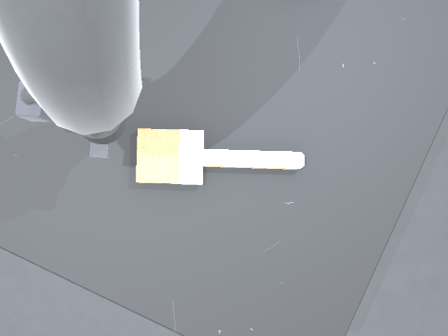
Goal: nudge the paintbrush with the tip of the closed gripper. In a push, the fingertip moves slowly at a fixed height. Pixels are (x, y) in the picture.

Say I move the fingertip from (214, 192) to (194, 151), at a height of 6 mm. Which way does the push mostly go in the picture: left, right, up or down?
up

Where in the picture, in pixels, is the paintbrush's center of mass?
(199, 157)

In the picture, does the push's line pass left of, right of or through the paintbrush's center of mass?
Through it

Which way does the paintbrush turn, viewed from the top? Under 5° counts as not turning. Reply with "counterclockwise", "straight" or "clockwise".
straight
